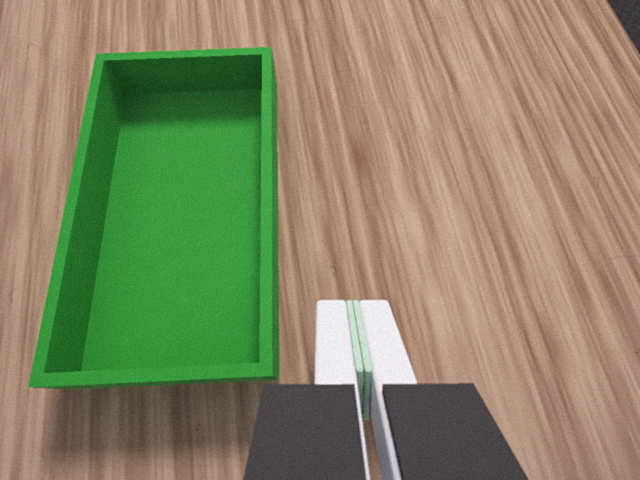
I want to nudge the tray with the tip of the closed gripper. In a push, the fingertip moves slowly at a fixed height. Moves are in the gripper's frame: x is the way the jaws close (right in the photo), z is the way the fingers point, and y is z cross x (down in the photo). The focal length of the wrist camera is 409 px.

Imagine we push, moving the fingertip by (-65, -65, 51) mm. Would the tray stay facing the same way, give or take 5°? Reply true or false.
false

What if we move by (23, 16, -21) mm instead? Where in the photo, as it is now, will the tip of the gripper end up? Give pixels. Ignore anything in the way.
(434, 400)

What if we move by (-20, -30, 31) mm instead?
(294, 211)

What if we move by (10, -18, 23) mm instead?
(374, 248)

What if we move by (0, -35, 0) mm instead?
(353, 217)
